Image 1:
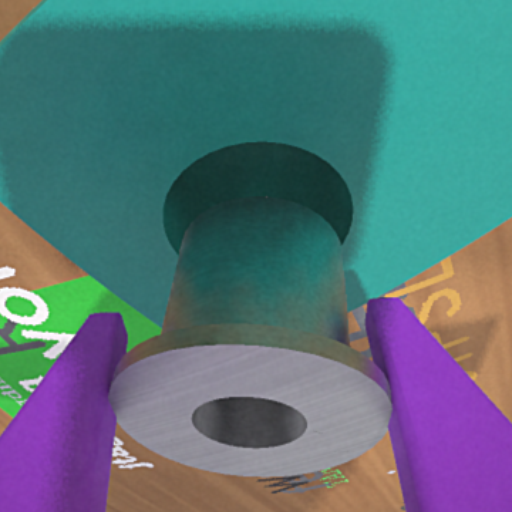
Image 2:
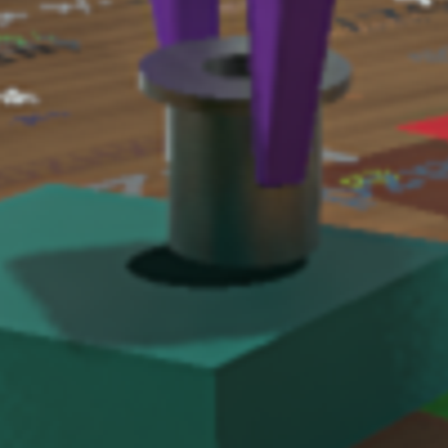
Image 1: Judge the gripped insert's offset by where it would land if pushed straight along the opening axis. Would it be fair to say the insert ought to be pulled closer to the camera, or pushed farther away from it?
pulled

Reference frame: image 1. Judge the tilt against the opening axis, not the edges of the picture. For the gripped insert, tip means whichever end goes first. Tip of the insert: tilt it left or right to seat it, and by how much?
Left by 6°
